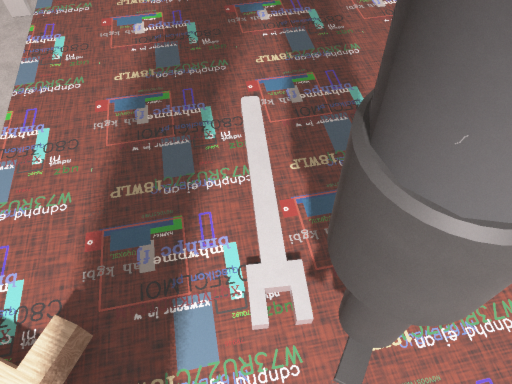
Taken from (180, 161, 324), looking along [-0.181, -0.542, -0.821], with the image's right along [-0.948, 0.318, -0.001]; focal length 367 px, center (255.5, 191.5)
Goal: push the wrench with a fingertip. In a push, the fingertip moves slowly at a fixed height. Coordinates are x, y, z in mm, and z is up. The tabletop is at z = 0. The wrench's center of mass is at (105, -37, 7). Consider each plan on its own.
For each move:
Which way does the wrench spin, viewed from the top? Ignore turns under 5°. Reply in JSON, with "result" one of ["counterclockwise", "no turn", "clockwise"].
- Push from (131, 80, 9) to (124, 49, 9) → {"result": "no turn"}
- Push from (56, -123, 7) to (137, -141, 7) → {"result": "counterclockwise"}
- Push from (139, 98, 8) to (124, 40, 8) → {"result": "no turn"}
